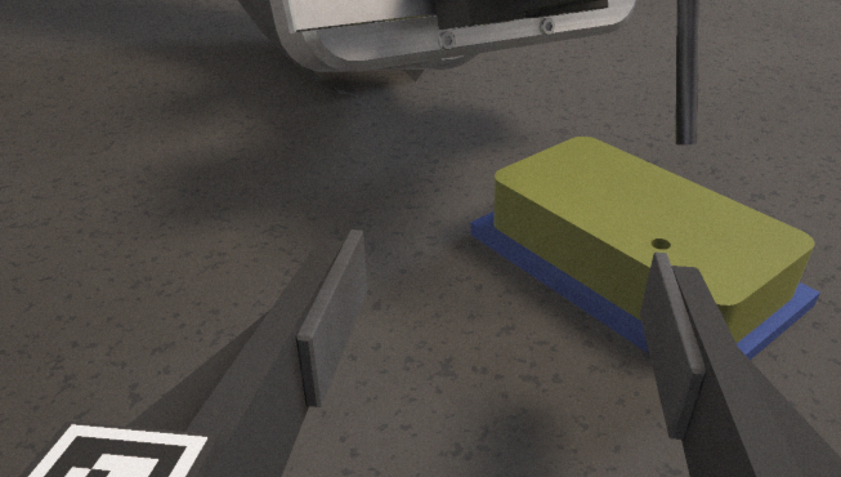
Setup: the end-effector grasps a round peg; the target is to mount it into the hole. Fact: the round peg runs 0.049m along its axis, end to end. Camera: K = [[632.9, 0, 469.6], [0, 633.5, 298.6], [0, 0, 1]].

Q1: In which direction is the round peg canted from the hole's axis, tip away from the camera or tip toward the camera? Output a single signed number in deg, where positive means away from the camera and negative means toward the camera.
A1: -14

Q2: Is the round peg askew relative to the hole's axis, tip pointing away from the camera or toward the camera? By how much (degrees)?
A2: 14° toward

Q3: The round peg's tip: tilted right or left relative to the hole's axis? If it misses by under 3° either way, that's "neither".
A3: right

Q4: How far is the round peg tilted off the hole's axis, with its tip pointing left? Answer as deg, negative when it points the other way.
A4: -11

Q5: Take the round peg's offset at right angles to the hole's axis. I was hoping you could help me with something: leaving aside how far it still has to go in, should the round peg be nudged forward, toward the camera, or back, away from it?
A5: forward

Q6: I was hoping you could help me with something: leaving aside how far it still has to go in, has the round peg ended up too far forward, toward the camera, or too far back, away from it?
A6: back
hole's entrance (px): (660, 243)
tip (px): (686, 143)
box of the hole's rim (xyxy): [650, 238, 670, 249]
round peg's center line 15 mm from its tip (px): (687, 67)
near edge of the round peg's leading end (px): (685, 145)
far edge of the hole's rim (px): (662, 238)
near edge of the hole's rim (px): (659, 249)
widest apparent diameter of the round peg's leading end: 22 px
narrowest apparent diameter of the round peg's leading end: 4 px
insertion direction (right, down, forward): [0.01, 0.76, 0.64]
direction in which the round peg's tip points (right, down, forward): [0.12, 0.91, 0.39]
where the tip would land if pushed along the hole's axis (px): (663, 241)
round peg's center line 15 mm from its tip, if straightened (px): (702, 72)
